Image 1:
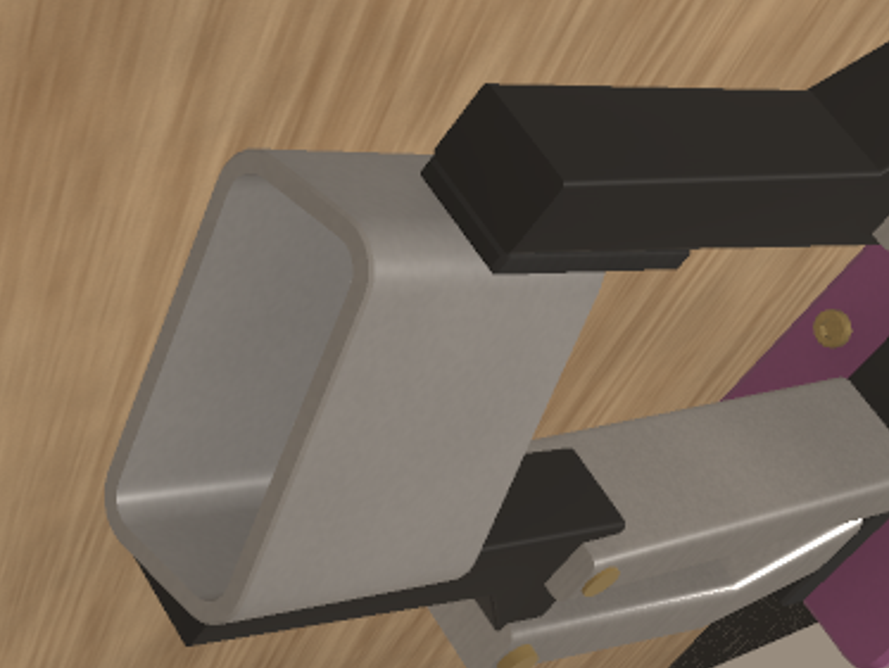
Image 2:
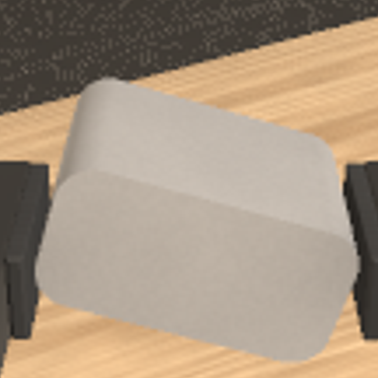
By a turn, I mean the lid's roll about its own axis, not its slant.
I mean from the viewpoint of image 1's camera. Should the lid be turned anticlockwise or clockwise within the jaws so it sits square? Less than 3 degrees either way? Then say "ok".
clockwise

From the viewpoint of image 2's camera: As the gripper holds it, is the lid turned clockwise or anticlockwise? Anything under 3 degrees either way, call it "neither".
clockwise
